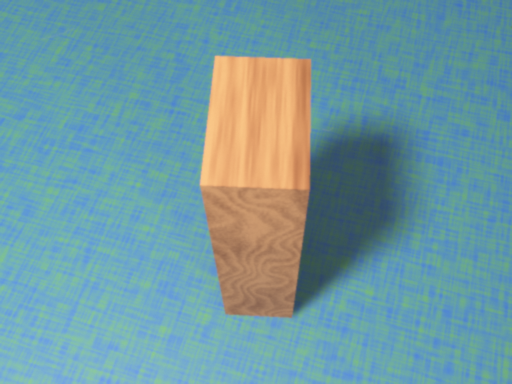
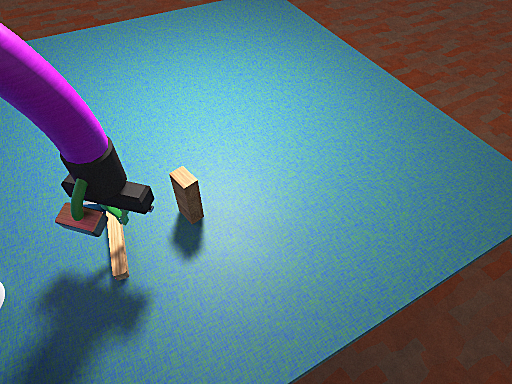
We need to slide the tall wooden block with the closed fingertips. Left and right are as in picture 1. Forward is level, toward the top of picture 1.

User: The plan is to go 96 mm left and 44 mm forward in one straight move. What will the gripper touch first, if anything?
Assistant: The tall wooden block
